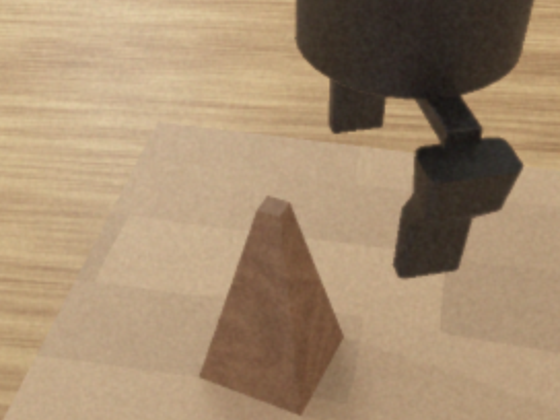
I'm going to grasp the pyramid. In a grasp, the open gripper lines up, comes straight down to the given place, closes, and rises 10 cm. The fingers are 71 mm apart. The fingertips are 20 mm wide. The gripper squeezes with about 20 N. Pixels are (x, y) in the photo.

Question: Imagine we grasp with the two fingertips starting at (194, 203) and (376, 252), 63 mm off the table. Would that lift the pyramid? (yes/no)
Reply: yes
